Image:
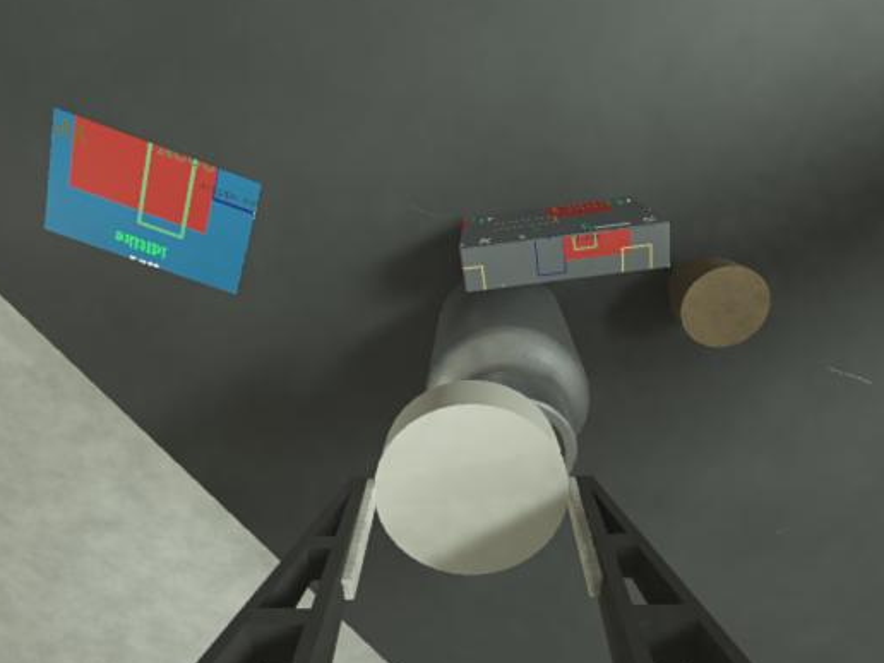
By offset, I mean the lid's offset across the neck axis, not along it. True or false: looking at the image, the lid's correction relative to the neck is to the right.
True
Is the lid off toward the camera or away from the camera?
toward the camera
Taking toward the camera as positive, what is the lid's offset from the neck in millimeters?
16.2 mm
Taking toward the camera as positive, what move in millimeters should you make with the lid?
-16.2 mm
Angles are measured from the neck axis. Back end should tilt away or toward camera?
away
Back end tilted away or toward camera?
toward
